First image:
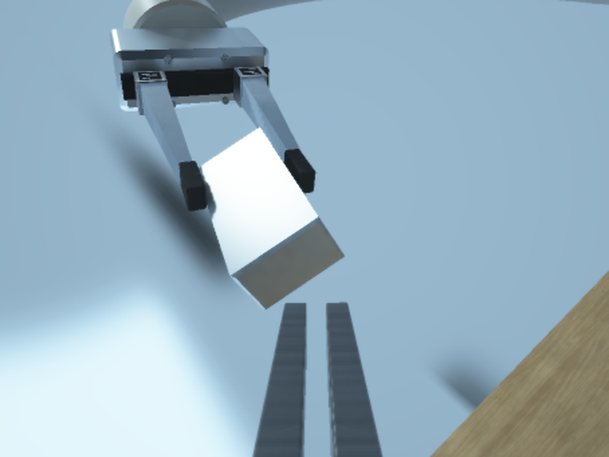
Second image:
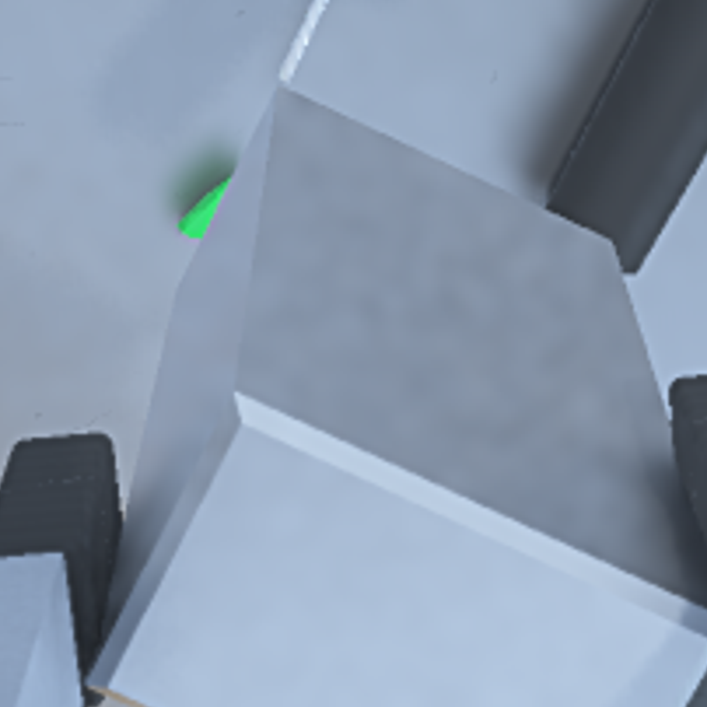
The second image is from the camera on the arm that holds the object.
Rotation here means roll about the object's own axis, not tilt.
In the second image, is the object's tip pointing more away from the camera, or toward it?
Away

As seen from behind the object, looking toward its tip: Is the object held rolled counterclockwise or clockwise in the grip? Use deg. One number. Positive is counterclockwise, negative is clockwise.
-32

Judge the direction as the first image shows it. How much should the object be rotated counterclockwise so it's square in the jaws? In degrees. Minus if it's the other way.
-32
